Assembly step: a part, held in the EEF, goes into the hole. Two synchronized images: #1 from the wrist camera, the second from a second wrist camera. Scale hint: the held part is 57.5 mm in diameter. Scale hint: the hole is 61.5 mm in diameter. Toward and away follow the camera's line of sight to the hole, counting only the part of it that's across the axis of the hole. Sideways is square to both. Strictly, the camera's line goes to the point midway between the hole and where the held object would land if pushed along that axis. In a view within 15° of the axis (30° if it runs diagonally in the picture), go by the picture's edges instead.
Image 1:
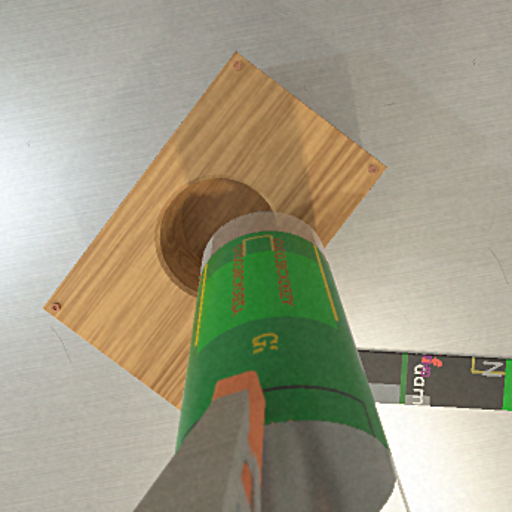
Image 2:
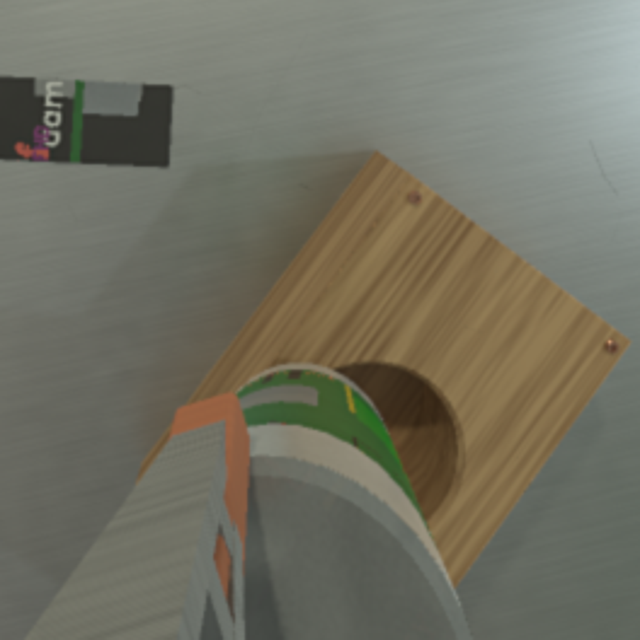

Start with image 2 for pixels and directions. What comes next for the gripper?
Tilt the part's tail end 2 deg right and 22 deg away from the camera, pivoting on its leading end. Shift the part 22.0 mm right and 12.4 mm away from the camera. Then guide it straight in.
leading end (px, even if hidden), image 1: (264, 261)
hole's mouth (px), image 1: (218, 238)
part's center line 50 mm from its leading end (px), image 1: (272, 351)
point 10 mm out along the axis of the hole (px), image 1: (214, 243)
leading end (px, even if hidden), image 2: (300, 465)
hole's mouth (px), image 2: (369, 458)
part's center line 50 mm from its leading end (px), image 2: (291, 526)
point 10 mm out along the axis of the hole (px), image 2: (375, 479)
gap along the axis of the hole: 13.5 mm
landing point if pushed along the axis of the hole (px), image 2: (297, 438)
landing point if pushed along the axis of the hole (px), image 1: (265, 253)
